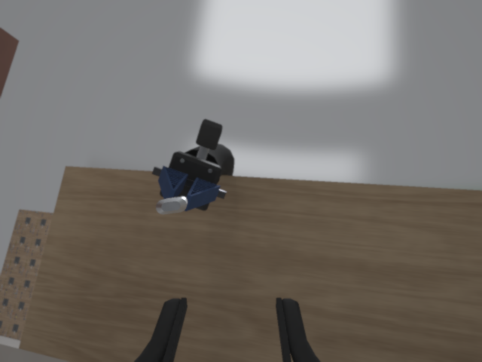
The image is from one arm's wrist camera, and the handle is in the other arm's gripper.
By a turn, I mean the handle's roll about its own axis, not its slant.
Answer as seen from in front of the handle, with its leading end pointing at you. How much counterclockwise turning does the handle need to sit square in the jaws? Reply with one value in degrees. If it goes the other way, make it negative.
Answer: -26
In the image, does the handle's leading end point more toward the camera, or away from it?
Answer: Toward
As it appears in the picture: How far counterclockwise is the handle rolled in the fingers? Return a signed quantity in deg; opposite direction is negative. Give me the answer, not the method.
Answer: 26
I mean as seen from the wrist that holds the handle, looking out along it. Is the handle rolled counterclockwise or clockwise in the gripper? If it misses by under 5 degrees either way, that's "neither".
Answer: Clockwise
